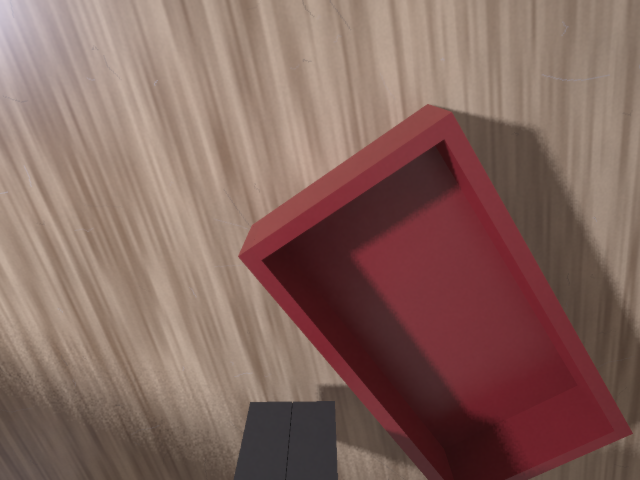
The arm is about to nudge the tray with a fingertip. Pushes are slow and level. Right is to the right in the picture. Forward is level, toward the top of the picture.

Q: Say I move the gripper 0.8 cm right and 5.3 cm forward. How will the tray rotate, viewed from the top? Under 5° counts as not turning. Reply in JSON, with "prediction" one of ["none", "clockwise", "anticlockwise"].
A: {"prediction": "clockwise"}
